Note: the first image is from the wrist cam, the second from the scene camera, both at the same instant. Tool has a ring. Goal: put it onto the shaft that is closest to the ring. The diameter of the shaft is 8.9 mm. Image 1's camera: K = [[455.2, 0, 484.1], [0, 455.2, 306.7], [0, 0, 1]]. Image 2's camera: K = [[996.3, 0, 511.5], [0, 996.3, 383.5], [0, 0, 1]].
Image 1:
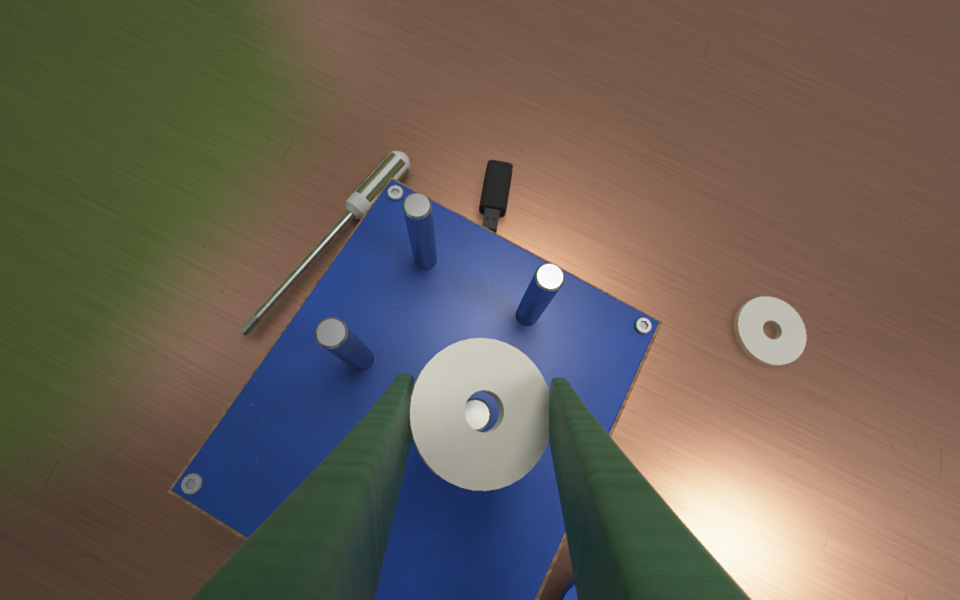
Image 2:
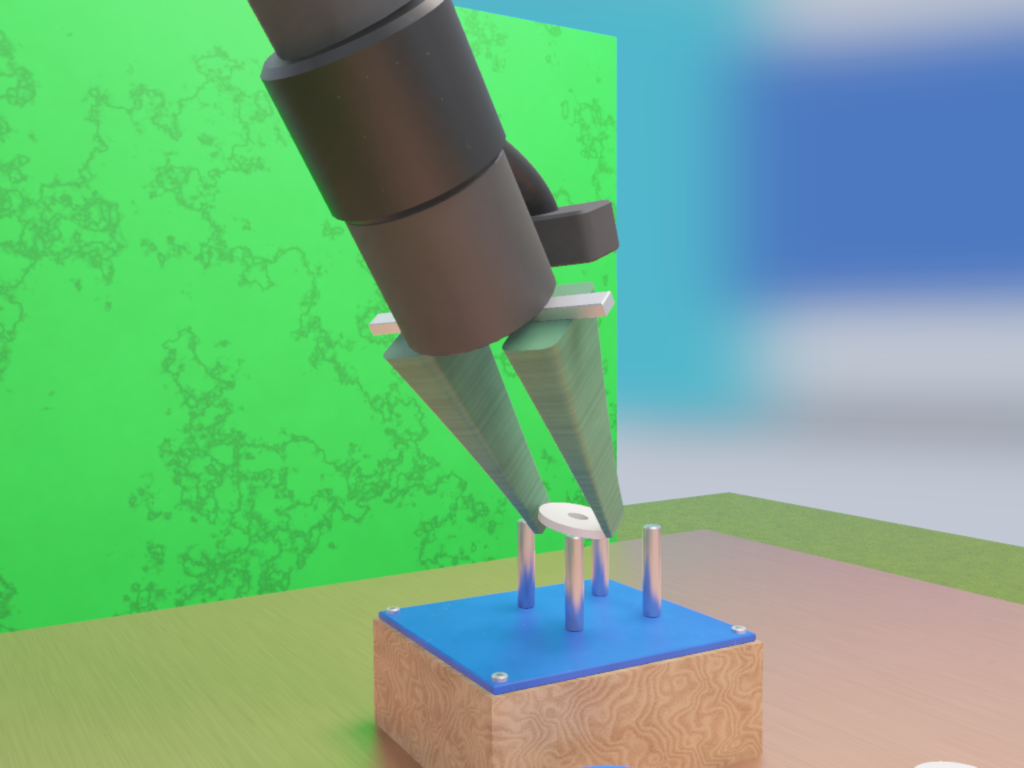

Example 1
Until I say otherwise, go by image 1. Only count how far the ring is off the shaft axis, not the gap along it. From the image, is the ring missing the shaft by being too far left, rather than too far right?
No
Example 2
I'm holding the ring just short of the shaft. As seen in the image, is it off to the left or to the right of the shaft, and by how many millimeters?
To the right, 1 mm
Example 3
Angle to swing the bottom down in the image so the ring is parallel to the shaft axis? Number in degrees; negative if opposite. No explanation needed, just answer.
0.3
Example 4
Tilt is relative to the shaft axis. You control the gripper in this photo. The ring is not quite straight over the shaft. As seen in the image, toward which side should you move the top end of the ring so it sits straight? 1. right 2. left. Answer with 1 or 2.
2
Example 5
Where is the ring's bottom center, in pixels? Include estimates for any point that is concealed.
(479, 411)
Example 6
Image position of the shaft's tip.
(475, 414)
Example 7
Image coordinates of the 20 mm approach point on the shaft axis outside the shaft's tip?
(479, 410)
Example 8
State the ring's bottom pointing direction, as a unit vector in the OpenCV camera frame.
[-0.29, 0.26, 0.92]
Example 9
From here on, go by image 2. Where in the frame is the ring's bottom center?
(576, 524)
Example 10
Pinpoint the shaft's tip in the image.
(574, 535)
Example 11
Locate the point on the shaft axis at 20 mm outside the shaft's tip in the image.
(573, 492)
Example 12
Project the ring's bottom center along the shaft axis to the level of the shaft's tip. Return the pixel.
(576, 535)
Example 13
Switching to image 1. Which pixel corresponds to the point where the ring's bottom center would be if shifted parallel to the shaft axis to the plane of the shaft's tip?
(478, 412)
